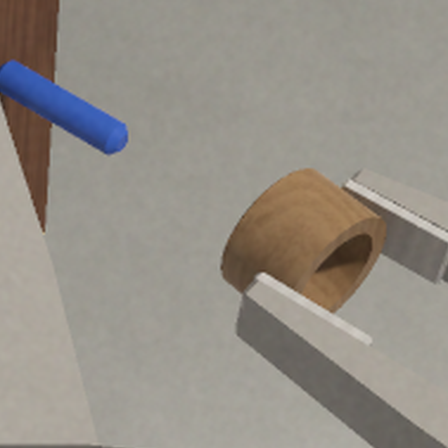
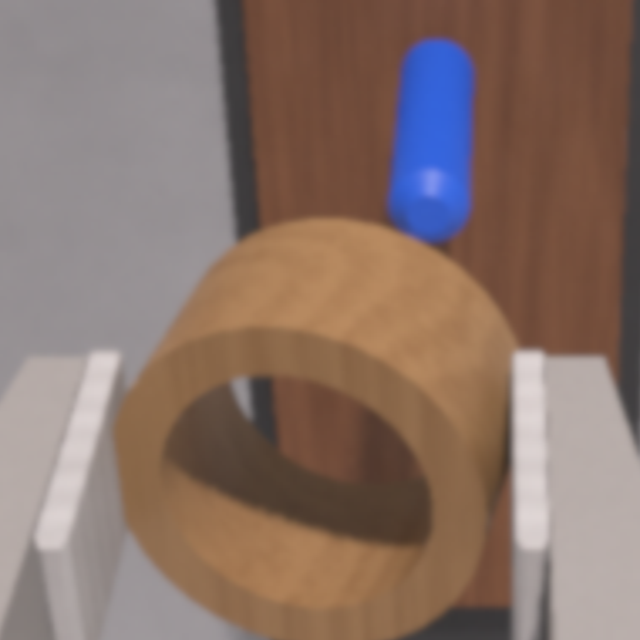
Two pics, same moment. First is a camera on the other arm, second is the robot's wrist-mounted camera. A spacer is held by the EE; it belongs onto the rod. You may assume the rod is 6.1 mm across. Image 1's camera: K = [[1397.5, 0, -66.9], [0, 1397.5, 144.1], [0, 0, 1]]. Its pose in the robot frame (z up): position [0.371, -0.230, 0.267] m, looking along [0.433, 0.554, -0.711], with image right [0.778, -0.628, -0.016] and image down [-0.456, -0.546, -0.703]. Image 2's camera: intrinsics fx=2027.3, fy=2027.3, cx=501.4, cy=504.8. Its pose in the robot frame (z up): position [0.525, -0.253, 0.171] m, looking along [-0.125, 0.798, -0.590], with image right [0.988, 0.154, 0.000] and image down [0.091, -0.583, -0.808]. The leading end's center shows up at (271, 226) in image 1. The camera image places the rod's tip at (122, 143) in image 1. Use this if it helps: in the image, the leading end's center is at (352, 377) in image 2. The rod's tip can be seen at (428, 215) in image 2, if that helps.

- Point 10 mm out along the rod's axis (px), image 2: (424, 281)
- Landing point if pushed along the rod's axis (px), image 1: (111, 133)
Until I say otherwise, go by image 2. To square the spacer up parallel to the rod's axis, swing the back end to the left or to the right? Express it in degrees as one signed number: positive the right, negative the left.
11
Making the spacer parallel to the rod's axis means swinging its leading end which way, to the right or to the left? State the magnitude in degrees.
11° left
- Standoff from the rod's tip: 30.8 mm
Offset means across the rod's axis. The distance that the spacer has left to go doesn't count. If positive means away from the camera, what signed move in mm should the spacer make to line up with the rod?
+4.7 mm
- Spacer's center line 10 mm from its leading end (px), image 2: (309, 466)
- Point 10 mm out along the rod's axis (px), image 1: (171, 171)
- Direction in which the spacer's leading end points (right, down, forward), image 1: [-0.60, -0.55, 0.58]
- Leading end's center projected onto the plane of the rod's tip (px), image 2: (377, 153)
